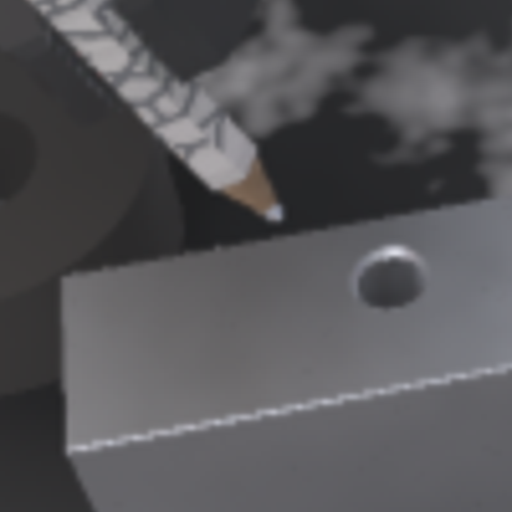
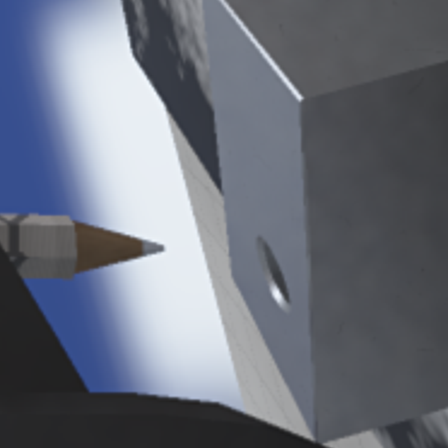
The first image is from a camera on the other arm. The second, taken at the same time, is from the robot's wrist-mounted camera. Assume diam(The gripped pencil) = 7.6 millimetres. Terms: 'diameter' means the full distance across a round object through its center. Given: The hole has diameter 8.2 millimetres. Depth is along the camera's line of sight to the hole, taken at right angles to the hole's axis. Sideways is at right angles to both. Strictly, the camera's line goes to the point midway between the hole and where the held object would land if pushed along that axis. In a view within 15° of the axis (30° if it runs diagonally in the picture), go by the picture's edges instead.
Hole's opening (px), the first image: (389, 278)
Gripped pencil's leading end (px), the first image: (280, 218)
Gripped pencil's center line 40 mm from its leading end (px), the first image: (97, 23)
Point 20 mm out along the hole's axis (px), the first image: (362, 171)
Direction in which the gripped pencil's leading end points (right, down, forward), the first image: [0.32, 0.47, 0.83]
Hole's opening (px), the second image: (272, 273)
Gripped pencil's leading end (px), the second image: (164, 248)
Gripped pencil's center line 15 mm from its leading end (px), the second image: (53, 246)
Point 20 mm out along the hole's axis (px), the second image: (135, 311)
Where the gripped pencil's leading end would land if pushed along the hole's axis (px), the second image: (268, 219)
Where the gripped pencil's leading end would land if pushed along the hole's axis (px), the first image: (303, 294)
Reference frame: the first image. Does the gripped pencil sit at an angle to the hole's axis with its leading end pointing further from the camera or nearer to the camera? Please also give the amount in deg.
Further, 3°
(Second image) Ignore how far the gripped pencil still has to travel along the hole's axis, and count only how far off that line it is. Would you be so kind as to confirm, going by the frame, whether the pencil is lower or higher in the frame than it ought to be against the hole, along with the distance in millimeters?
Higher, 6.2 mm
